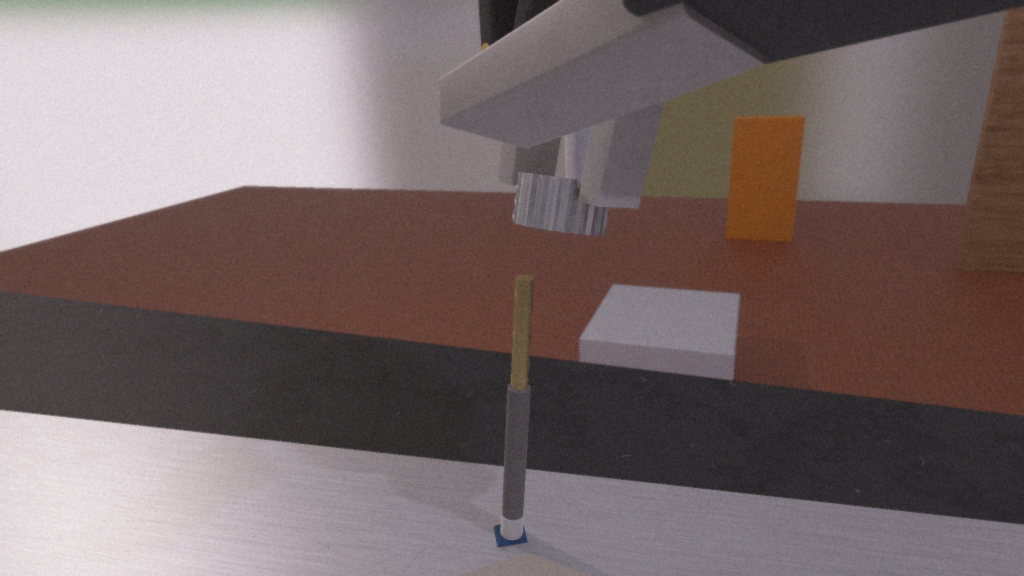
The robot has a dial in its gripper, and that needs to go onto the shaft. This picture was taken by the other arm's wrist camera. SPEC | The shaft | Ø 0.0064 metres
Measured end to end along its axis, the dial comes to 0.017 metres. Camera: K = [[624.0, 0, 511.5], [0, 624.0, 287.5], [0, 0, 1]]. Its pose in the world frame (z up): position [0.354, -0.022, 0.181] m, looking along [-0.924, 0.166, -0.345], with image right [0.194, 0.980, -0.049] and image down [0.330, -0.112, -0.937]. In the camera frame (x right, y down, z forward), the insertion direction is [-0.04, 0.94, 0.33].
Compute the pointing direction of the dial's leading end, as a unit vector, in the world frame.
[0.14, -0.21, -0.97]
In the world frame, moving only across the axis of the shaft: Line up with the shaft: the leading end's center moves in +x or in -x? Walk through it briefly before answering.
Move right ≈ -10.4 mm, along [0.25, 0.96, -0.09]
Move away from the camera ≈ 0.2 mm, along [-0.97, 0.25, -0.02]
x: -10.4 × 0.25 + 0.2 × -0.97 = -2.8 mm
Answer: -x
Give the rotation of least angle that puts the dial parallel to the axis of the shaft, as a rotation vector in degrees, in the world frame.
[7, 8, -1]
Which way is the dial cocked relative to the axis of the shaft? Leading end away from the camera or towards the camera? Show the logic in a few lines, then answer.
Leading end at [558, 228]
10 mm back along its center line: [562, 198]
If it were straight, that would be at [560, 198]
The difference has a component of 1.0 px away from the camera
At about 0.58 px/mm, that's 1.0 / 0.58 = 1.7 mm
Its tail end leans asin(1.7 / 10) = 10° that way, so its leading end points towards the camera
Answer: Towards
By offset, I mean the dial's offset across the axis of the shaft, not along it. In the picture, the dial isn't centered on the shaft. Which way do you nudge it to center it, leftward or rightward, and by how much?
Leftward, 10.4 mm
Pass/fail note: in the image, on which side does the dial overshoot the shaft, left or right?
Right
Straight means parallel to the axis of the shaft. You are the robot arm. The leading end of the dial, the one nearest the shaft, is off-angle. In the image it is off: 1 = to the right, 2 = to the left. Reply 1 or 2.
2
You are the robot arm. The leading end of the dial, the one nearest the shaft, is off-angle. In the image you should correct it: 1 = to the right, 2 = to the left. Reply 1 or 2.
1
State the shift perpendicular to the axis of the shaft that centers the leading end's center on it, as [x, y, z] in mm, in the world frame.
[-2.8, -10.0, 0.9]
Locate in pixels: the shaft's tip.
[524, 277]
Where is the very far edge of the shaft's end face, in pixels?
[525, 274]
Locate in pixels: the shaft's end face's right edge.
[534, 278]
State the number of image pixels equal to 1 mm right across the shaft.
2.9
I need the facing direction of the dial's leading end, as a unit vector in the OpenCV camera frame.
[-0.13, 0.98, 0.17]
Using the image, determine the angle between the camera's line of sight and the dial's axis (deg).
86°
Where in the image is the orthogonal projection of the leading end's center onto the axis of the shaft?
[527, 226]
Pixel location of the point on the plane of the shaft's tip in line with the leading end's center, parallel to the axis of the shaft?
[554, 279]
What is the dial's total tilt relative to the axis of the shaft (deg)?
11°
